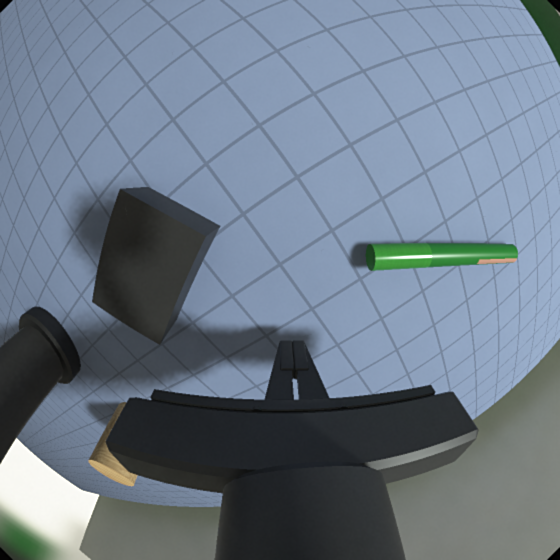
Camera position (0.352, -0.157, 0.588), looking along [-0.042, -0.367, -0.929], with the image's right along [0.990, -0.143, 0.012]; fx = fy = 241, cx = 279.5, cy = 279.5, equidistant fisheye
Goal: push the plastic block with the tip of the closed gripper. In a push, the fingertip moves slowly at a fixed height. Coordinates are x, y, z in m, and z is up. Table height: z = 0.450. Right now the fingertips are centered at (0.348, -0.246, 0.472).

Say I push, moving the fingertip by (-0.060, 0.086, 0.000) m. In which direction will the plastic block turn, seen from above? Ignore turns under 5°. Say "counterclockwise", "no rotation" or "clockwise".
counterclockwise
